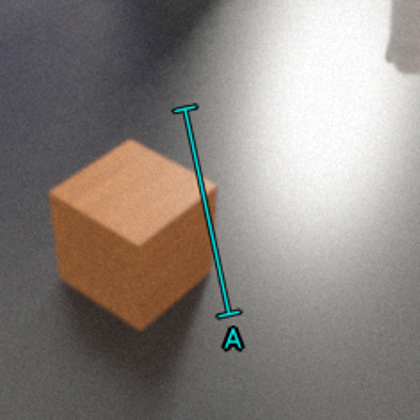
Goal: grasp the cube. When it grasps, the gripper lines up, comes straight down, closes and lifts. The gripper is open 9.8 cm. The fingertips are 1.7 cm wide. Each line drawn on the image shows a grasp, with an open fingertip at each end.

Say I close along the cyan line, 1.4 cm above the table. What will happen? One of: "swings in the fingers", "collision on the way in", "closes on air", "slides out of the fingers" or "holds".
slides out of the fingers
